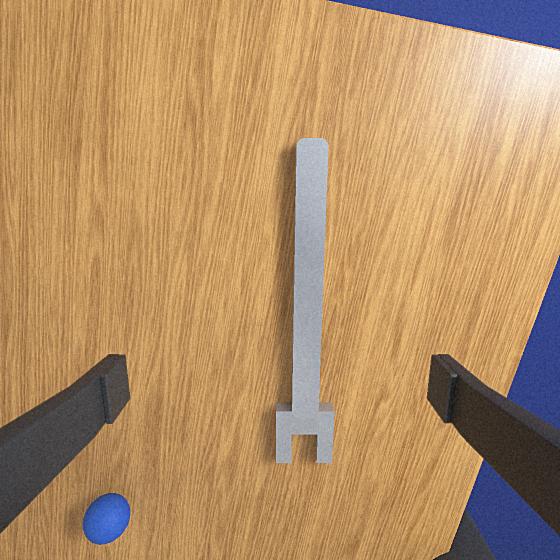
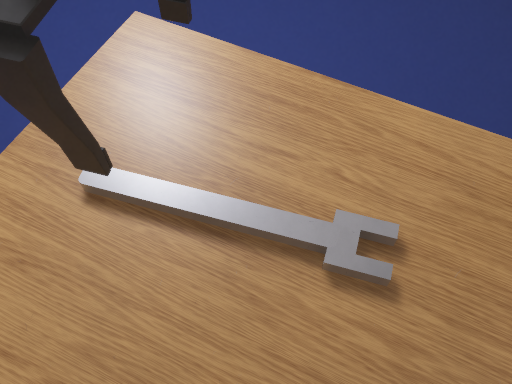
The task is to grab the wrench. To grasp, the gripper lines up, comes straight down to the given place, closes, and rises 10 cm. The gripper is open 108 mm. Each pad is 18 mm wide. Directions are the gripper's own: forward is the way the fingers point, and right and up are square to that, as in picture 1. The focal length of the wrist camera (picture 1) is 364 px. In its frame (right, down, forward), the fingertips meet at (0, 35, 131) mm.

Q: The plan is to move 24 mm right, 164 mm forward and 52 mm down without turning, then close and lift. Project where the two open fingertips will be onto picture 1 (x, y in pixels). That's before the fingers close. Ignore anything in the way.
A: (242, 334) and (372, 334)

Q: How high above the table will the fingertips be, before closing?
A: 9 mm

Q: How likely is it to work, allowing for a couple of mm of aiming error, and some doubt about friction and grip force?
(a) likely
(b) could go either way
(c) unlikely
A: a

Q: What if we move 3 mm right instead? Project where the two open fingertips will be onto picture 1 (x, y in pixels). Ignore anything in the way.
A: (137, 376) and (436, 376)

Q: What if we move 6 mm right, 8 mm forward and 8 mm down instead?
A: (154, 385) and (432, 385)

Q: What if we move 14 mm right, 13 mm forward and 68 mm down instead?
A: (188, 500) and (433, 500)

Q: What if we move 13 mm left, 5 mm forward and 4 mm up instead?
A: (98, 359) and (389, 359)

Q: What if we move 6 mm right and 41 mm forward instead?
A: (176, 332) and (405, 332)

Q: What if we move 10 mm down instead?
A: (131, 400) and (425, 400)
